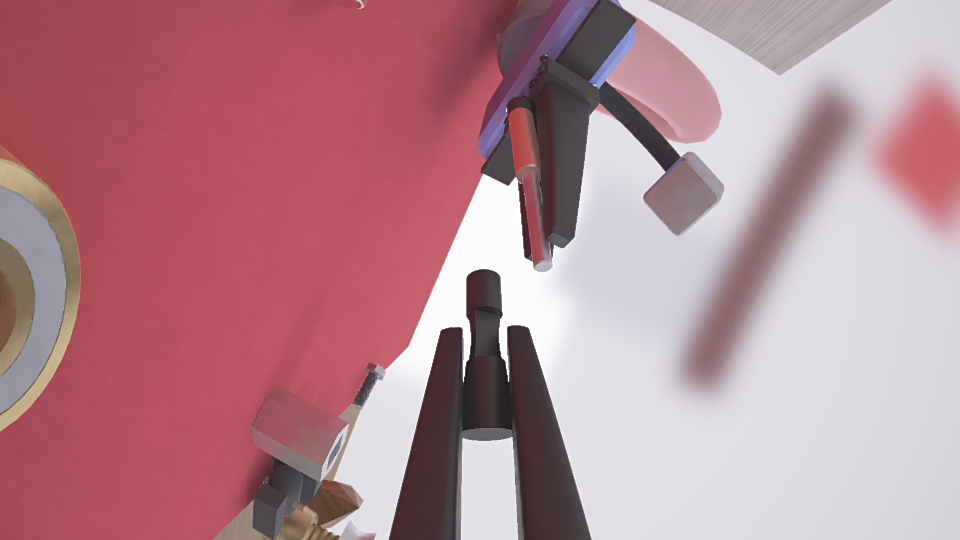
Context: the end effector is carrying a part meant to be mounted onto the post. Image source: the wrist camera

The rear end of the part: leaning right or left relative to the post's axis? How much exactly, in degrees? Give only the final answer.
0 degrees
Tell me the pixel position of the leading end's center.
(483, 278)
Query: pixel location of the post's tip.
(543, 267)
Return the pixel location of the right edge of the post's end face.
(551, 266)
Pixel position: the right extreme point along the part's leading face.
(500, 276)
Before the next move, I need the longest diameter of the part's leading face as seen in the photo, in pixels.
35
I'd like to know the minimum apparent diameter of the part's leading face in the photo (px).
20
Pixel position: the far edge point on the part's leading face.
(485, 287)
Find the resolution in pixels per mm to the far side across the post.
1.9
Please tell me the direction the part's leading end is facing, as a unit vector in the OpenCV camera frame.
[-0.01, -0.81, 0.59]
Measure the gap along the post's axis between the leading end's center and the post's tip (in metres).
0.003
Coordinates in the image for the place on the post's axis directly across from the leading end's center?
(544, 275)
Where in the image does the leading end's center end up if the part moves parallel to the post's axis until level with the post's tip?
(483, 270)
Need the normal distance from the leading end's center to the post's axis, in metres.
0.018
